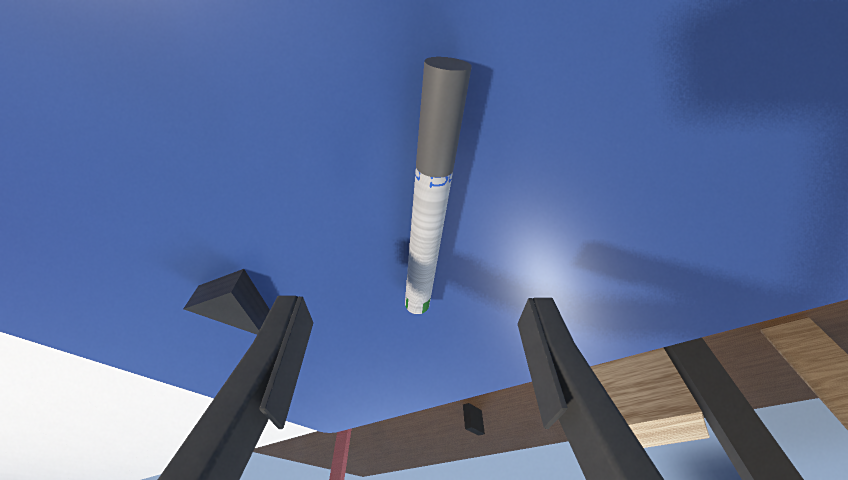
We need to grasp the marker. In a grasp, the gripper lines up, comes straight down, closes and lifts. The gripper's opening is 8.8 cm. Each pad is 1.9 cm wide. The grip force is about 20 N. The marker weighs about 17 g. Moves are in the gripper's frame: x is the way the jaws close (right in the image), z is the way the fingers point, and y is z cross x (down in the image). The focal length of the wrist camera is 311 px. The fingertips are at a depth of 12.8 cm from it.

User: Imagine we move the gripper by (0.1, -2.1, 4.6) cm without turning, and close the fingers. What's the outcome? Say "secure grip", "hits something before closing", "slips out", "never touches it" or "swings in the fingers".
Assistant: secure grip
